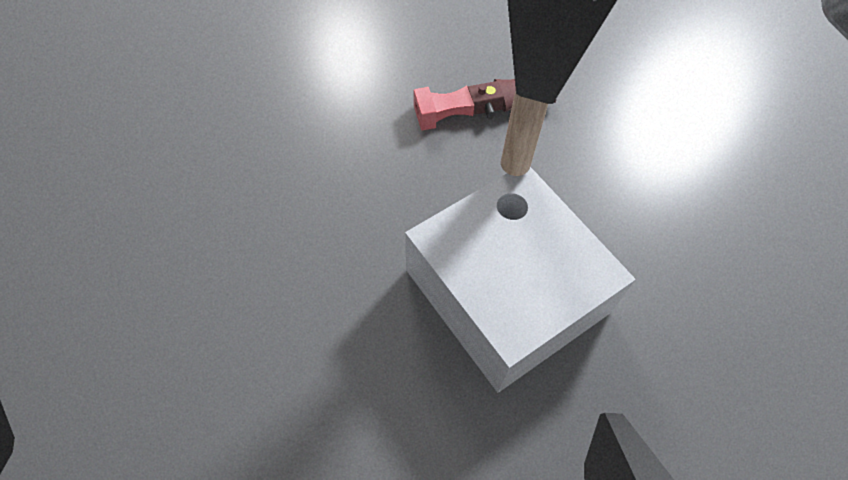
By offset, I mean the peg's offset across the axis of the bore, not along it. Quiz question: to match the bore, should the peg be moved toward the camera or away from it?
Toward it
